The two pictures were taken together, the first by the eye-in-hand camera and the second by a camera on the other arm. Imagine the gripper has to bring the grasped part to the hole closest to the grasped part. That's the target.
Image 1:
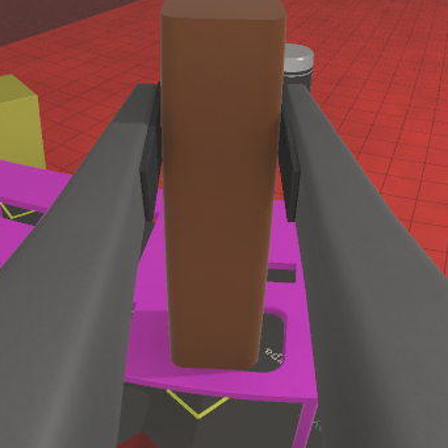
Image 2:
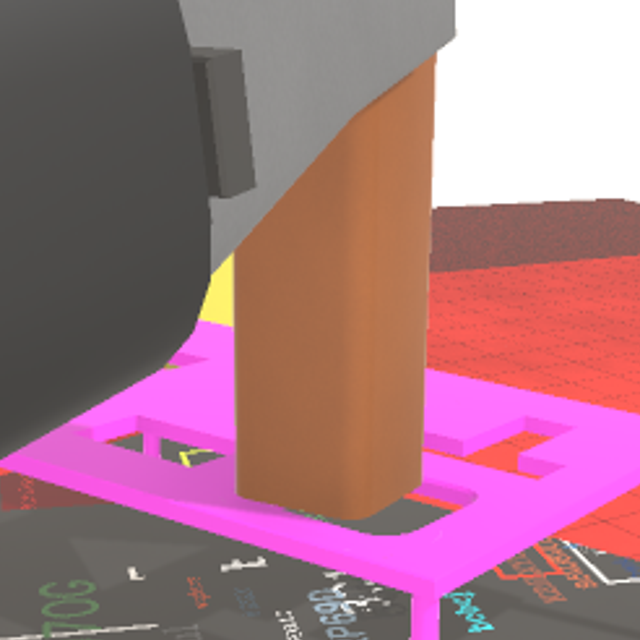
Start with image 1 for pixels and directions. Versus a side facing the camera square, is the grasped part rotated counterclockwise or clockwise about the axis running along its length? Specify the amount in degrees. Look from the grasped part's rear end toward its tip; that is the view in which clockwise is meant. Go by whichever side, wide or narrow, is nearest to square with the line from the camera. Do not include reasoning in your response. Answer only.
1° counterclockwise
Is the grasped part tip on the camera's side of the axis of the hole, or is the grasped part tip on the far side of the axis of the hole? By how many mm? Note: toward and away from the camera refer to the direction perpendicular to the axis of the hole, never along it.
2.8 mm to the camera's side
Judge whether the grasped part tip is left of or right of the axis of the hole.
left
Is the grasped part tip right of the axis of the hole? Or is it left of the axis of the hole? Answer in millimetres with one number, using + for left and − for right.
+8.2
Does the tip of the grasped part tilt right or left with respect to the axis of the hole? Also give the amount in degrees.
0°
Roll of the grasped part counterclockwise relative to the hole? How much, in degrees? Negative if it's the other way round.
+8
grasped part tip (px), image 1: [214, 337]
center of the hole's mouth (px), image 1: [238, 335]
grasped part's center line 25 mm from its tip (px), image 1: [215, 292]
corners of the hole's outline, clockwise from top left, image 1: [200, 300], [285, 307], [281, 372], [184, 362]
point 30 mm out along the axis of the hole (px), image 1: [242, 279]
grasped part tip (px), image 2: [331, 487]
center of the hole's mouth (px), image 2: [374, 497]
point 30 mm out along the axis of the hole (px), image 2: [377, 348]
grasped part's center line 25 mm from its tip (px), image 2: [332, 363]
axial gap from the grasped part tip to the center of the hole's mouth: 1.3 mm
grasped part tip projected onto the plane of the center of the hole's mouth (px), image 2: [331, 493]
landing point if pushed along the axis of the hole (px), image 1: [214, 339]
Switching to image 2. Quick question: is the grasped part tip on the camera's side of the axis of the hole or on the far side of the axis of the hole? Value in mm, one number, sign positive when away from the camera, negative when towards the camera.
+2.0
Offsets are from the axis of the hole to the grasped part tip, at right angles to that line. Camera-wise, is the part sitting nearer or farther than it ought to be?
farther
